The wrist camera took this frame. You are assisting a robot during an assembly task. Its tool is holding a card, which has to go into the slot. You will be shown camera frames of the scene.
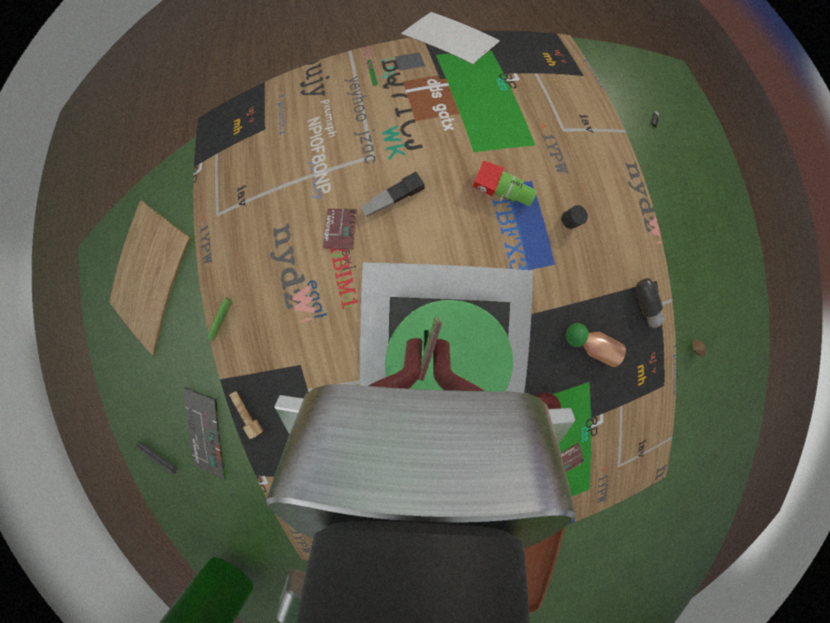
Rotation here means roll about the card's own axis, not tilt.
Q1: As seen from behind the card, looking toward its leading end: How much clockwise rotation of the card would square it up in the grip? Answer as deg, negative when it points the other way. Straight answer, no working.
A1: -15

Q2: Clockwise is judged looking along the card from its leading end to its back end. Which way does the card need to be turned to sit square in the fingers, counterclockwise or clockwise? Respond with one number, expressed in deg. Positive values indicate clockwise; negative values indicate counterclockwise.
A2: 15
